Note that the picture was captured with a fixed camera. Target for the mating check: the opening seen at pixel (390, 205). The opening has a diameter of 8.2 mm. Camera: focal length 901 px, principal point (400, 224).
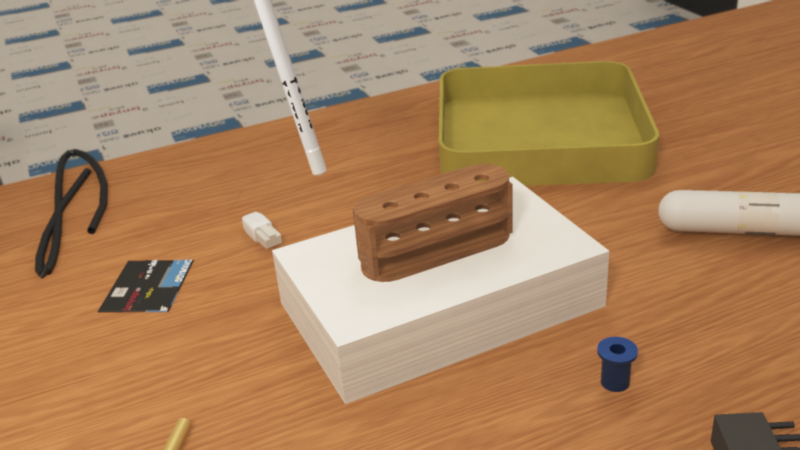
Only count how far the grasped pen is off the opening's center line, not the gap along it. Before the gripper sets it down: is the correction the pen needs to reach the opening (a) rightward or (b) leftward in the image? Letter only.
a
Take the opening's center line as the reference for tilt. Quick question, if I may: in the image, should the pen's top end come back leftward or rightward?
It should come back 11° rightward.
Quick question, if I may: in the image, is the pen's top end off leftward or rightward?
It is off 11° leftward.
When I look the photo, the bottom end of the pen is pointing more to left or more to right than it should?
right
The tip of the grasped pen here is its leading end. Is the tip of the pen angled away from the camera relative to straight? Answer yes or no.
no
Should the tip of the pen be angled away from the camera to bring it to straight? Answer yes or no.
yes
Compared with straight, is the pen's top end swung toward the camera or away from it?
The top end is swung away from the camera.
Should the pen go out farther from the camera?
Yes
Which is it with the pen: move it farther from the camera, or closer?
Move it farther from the camera, 20 mm.
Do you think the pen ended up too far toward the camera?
Yes
